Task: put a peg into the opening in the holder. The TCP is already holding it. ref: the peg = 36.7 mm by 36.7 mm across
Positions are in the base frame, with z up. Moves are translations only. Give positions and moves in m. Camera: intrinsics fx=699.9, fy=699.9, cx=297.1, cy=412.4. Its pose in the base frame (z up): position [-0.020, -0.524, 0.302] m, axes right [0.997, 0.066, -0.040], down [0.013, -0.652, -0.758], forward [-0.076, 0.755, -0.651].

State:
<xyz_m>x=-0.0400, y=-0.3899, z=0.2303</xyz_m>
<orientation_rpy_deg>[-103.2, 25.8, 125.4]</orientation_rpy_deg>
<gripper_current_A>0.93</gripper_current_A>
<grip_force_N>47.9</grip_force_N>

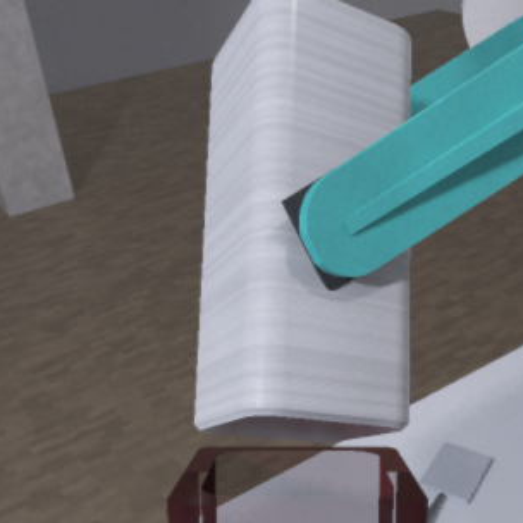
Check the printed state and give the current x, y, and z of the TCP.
x=-0.0400, y=-0.3899, z=0.2303
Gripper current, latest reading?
0.93 A
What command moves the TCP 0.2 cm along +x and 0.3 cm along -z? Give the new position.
x=-0.0380, y=-0.3899, z=0.2273
